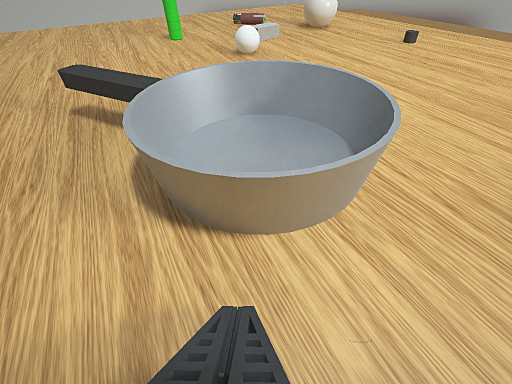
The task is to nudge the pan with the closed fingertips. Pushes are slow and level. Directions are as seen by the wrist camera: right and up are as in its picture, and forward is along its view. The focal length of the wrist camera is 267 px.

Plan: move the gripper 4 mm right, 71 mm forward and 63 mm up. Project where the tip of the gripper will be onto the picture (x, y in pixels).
(251, 168)

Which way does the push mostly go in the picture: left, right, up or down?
up

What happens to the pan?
It slides along with almost no turn.

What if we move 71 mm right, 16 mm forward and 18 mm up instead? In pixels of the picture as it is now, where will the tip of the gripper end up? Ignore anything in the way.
(403, 261)

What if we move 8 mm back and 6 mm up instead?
(236, 313)

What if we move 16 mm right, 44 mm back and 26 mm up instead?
(300, 296)
